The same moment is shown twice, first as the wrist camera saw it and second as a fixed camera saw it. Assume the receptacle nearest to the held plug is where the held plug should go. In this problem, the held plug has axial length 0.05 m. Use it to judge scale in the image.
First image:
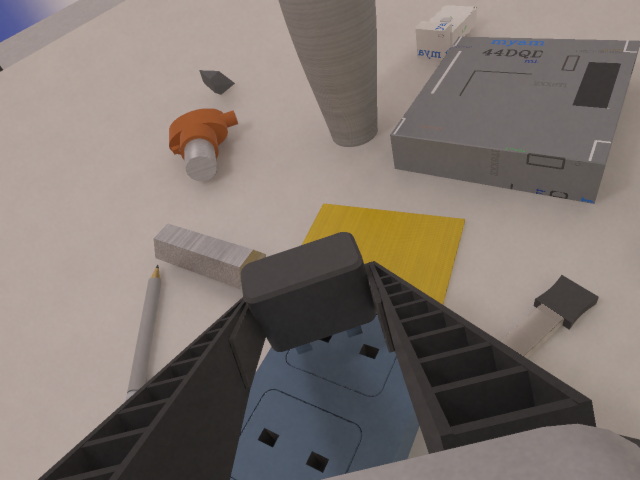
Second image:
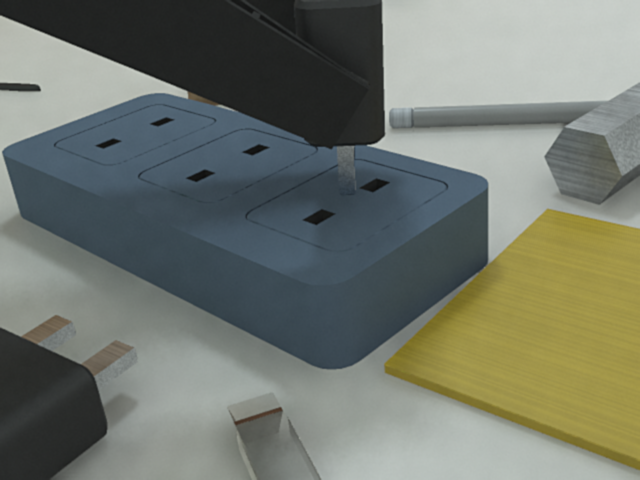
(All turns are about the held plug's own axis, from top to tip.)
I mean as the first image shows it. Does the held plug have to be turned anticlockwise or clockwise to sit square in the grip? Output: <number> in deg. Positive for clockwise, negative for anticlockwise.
5
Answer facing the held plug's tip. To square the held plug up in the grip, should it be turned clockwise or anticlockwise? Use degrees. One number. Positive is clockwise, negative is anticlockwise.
-5
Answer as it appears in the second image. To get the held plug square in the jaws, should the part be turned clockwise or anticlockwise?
clockwise
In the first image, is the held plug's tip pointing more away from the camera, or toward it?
away
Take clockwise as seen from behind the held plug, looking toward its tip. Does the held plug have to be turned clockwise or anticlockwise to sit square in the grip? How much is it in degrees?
5° clockwise
